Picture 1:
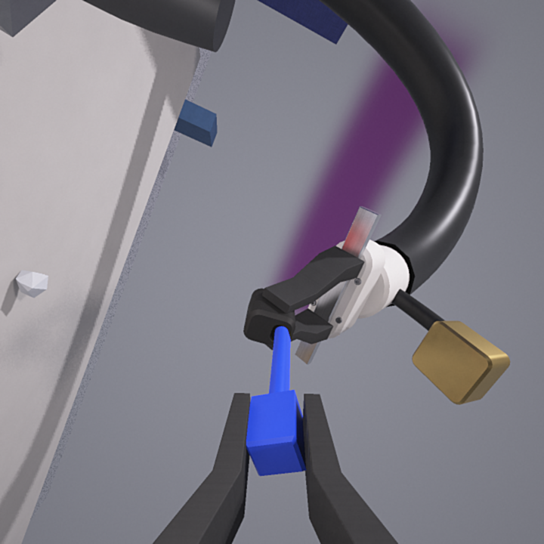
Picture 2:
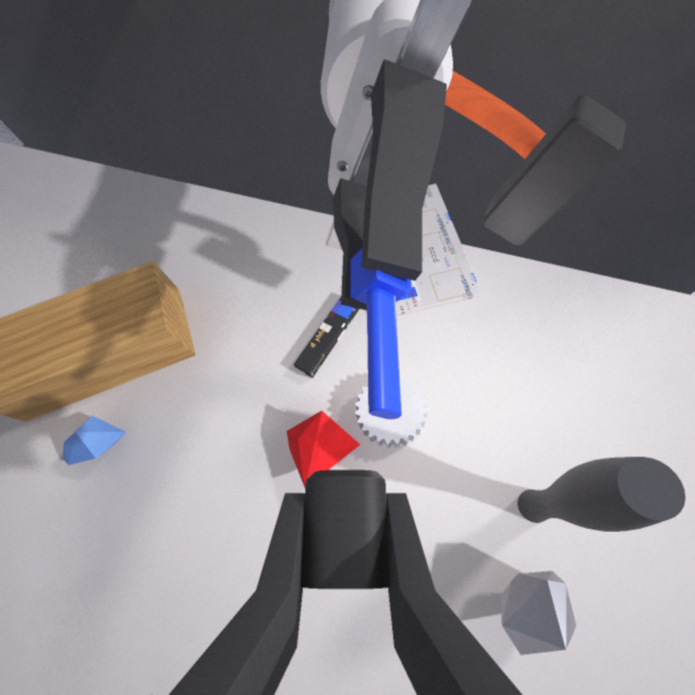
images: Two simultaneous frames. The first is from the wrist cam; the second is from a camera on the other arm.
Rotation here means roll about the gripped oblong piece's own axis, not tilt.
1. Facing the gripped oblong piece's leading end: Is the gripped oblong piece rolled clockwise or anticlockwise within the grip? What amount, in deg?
clockwise, 15°
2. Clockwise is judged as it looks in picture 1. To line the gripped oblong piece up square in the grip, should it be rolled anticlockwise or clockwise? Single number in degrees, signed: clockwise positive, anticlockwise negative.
15
